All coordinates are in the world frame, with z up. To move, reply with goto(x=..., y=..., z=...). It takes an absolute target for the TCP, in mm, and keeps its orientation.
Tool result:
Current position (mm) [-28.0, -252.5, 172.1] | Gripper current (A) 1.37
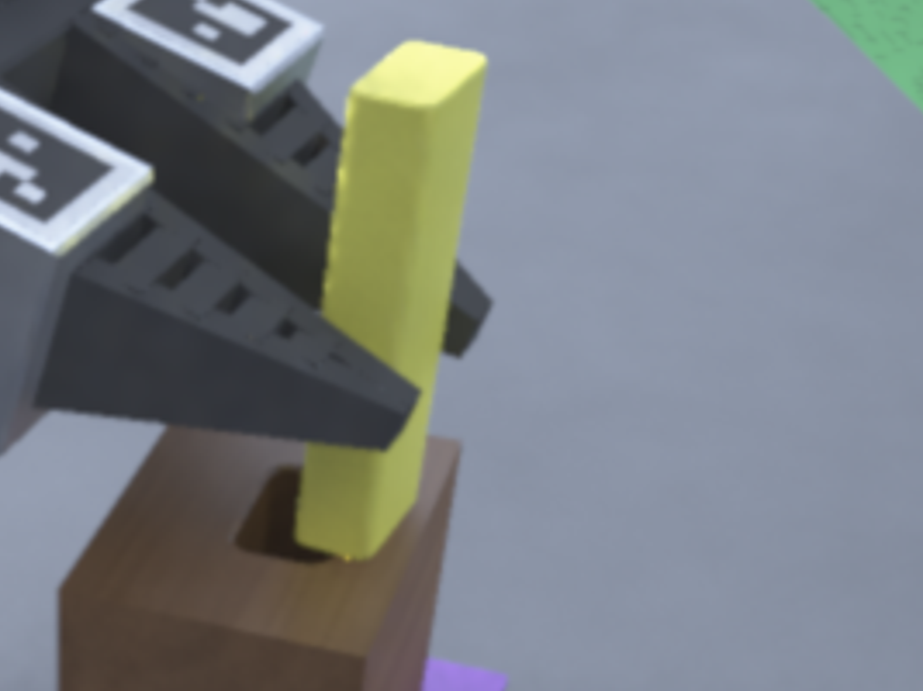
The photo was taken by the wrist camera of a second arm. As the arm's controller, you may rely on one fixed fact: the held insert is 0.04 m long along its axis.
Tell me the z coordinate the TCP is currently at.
172.1 mm
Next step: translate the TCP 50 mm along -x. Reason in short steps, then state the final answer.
Now at [-28.0, -252.5, 172.1]
Move by [-50.0, 0.0, 0.0]
x: -28.0 - 50.0 = -78.0
y: -252.5 + 0.0 = -252.5
z: 172.1 + 0.0 = 172.1
=> goto(x=-78.0, y=-252.5, z=172.1)
